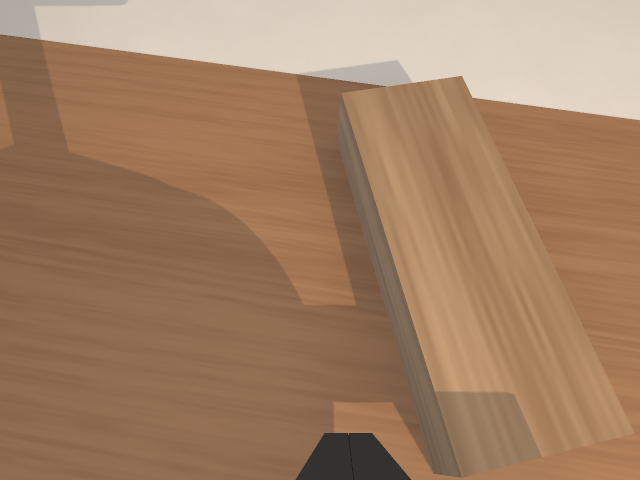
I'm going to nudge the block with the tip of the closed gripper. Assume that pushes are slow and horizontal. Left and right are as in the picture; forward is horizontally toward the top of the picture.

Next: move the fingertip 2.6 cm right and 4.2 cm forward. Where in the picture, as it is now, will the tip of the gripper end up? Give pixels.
(432, 291)

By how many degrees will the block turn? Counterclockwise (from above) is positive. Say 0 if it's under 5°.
11
